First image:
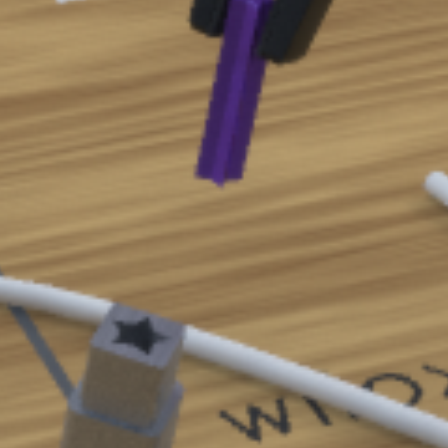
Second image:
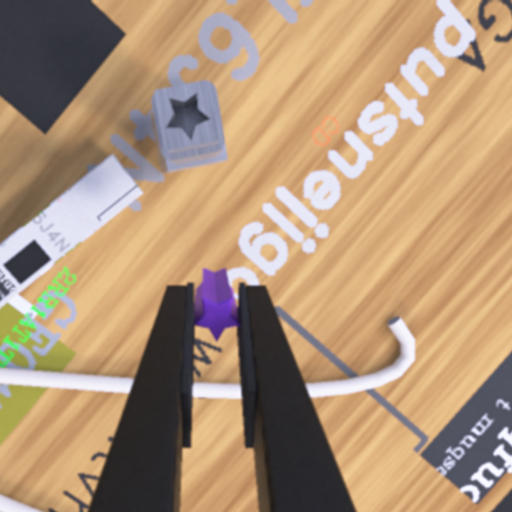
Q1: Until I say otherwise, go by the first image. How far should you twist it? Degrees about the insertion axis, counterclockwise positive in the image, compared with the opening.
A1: +10.4
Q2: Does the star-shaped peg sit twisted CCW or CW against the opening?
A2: It sits twisted 10.4° CW.
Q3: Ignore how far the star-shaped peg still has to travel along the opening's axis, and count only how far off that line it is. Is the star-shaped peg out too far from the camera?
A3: Yes
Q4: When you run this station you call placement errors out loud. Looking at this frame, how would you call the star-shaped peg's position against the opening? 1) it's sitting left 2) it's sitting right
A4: 2
